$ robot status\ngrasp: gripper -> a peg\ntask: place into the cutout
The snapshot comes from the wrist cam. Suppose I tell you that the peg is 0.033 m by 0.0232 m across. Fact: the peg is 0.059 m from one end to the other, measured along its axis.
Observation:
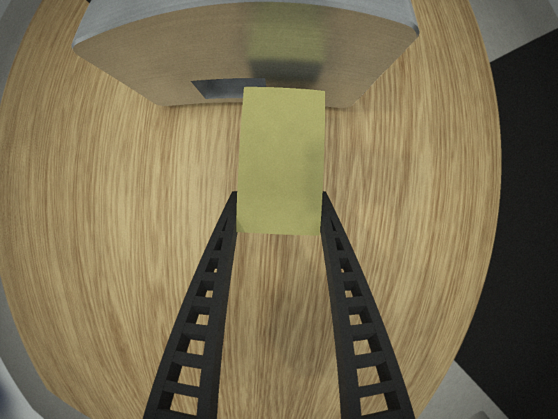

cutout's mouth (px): (231, 89)
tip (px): (284, 98)
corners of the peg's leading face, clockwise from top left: (244, 87), (325, 91), (316, 108), (250, 105)
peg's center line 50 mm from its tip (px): (279, 208)
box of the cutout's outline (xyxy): [190, 78, 267, 99]
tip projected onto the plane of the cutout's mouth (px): (284, 84)
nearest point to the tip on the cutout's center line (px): (230, 102)
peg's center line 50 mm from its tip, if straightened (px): (279, 208)
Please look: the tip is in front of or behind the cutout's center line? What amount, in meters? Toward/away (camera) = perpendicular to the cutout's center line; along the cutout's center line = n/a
in front, 0.0093 m
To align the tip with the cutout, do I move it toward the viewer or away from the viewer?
away
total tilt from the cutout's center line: 0 degrees
